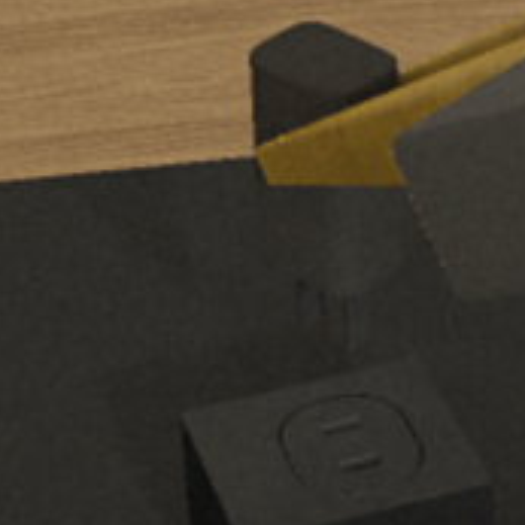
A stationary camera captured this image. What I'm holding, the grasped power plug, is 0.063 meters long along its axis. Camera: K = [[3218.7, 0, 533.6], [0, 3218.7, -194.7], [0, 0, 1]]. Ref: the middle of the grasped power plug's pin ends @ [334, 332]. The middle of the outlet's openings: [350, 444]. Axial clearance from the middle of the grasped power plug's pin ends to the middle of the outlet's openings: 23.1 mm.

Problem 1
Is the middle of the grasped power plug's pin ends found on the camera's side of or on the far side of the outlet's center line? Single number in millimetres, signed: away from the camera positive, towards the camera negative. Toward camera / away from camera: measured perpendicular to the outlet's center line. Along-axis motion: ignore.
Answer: +5.6

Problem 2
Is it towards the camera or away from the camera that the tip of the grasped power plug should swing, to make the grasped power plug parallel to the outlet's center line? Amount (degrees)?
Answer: 0°

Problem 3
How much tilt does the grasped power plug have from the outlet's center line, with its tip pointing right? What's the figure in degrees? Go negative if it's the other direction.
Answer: -1

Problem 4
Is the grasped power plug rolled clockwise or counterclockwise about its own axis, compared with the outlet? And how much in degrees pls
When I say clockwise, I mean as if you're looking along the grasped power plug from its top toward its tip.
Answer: Counterclockwise, 28°

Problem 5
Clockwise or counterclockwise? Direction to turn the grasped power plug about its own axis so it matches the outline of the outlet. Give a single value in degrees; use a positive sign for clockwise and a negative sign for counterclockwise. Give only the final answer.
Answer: +28
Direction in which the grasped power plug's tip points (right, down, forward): [0.01, 0.90, 0.43]
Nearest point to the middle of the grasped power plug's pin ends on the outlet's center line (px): [345, 348]
